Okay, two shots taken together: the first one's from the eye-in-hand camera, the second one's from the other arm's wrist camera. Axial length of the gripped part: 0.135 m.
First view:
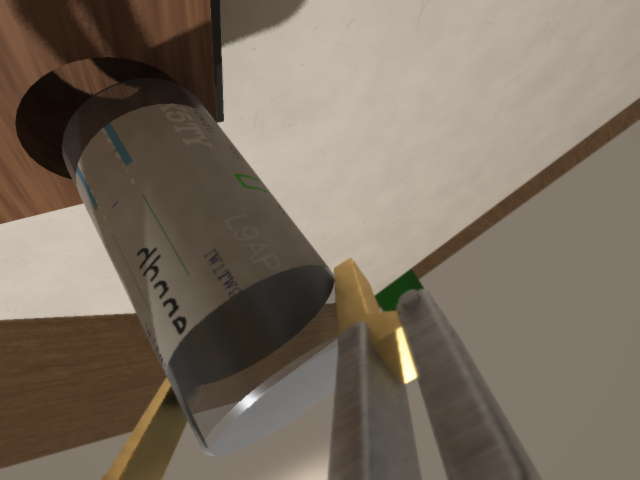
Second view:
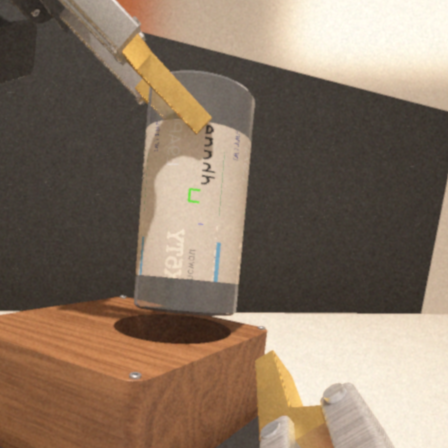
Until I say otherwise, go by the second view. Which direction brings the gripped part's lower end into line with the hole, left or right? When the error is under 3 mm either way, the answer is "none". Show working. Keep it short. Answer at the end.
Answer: Leading end at (185, 310), hole at (173, 327)
Gap along the axis ≈ 9.7 mm
Pushed straight in, it lands at (184, 325)
Its miss has a component of 10.4 px right
Scale that way ≈ 1.57 px/mm
Offset = 10.4 / 1.57 = 6.6 mm
So: left
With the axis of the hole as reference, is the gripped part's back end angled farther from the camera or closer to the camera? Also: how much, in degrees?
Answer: 9° farther
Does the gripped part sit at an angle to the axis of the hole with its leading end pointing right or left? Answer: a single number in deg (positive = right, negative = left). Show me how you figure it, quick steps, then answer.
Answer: Leading end at (185, 310)
50 mm back along its center line: (191, 232)
If it were straight, that would be at (190, 232)
The difference has a component of 1.0 px right
At about 1.61 px/mm, that's 1.0 / 1.61 = 0.6 mm
Its back end leans asin(0.6 / 50) = 1° that way, so its leading end points left
So: -1
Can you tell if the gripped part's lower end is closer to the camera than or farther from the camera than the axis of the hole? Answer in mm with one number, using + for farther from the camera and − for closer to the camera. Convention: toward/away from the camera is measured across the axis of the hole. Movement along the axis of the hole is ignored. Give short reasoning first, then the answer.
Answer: The second view: leading end at (185, 310), hole at (173, 327)
The first view: leading end at (140, 140), hole at (113, 128)
Let g be the gap along the axis, d the offset away from the second view's camera, and s the offset to the right in the second view
s ≈ 6.6 mm
In the second view it looks 11.1 mm out along the axis: 0.97 g + 0.25 d = 11.1
In the first view it looks 9.5 mm across the axis (right is positive): 0.82 d + 0.57 s = 9.5
Solving: g = 9.6 mm, d = 7.0 mm
So: +7.0
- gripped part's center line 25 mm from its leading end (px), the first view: (162, 175)
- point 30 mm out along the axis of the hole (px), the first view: (129, 176)
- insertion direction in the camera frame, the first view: [-0.44, -0.79, 0.43]
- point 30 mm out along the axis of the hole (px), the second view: (176, 280)
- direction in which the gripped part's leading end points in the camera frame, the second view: [-0.09, 0.99, 0.08]
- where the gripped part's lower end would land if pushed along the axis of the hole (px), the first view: (135, 126)
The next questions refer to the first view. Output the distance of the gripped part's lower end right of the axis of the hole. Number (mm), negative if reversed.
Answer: +9.5
